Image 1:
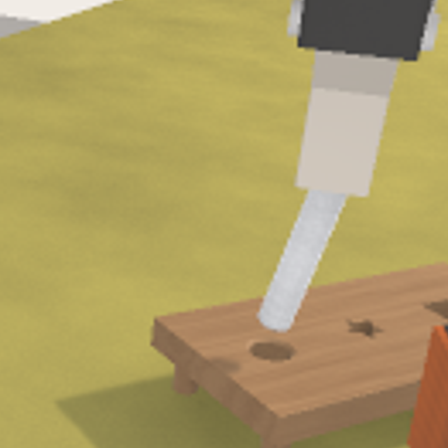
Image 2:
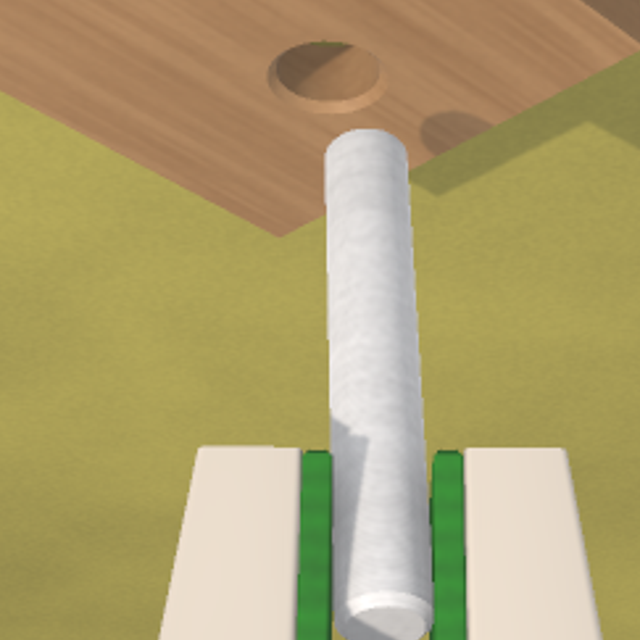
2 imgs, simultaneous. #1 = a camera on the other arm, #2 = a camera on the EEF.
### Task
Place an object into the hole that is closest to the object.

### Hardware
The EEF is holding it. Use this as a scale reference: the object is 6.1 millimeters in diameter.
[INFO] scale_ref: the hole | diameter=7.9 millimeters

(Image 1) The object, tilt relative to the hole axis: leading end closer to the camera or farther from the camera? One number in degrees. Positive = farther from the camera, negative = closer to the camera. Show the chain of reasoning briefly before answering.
If it were straight, the object would be seen about 65° from end-on
It's seen about 63° from end-on
Its rear end leans 65 - 63 = 2° closer to the camera, so its leading end points farther from the camera
Answer: 2

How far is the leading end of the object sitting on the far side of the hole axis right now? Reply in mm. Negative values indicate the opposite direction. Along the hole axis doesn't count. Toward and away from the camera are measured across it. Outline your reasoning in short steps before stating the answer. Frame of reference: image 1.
Image 1: leading end at (272,323), hole at (270,349)
Image 2: leading end at (365,152), hole at (327,78)
Let g be the gap along the axis, d the offset away from image 1's camera, and s the offset to the right in image 1
s ≈ -0.4 mm
In image 1 it looks 4.5 mm out along the axis: 0.89 g + 0.45 d = 4.5
In image 2 it looks 3.0 mm across the axis (right is positive): -1.0 d - 0.07 s = 3.0
Solving: g = 6.6 mm, d = -3.0 mm
Answer: -3.0

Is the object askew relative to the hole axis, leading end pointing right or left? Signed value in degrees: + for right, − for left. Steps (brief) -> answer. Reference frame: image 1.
Leading end at (272,323)
20 mm back along its center line: (314,225)
If it were straight, that would be at (291,218)
The difference has a component of 23.6 px right
At about 6.05 px/mm, that's 23.6 / 6.05 = 3.9 mm
Its rear end leans asin(3.9 / 20) = 11° that way, so its leading end points left
Answer: -11
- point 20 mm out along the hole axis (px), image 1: (288,248)
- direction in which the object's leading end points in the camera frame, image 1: [-0.25, 0.78, 0.58]
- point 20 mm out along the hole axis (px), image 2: (321,307)
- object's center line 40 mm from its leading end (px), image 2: (384,619)
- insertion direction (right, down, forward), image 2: [-0.02, -0.83, 0.56]
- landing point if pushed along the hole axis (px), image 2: (366,81)
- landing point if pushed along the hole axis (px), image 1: (267,355)

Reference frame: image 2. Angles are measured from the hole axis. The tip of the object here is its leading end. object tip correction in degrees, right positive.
2
